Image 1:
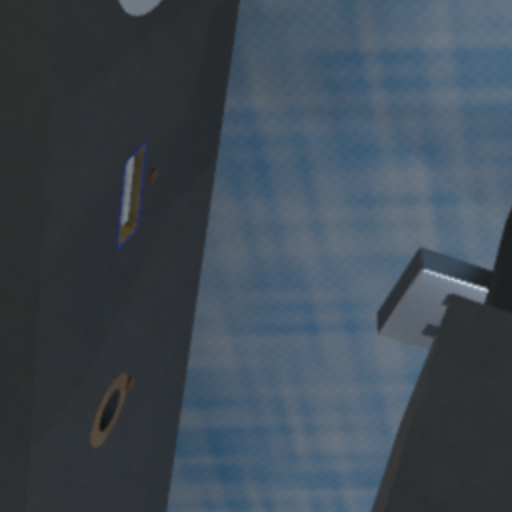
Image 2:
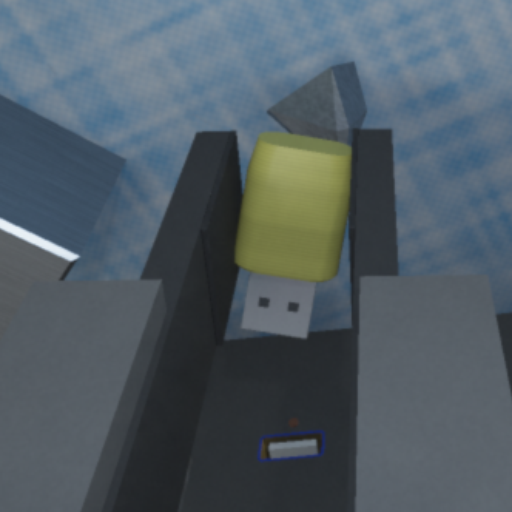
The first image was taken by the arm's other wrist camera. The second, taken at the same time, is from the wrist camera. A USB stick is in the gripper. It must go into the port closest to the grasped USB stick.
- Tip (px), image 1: (398, 291)
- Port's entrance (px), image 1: (131, 196)
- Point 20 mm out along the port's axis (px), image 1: (295, 238)
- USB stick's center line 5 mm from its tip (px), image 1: (434, 302)
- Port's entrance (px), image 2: (291, 445)
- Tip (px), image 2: (275, 328)
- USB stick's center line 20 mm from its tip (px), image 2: (292, 224)
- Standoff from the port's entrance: 34 mm
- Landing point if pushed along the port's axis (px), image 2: (302, 454)
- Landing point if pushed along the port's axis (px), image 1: (121, 221)
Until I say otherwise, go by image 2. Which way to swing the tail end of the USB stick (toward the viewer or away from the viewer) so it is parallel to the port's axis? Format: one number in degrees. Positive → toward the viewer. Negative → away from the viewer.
13
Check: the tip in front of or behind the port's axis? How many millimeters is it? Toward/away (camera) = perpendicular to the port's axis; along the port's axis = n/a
3 mm in front
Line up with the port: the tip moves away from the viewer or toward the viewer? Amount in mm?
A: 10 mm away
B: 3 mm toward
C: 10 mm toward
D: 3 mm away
D
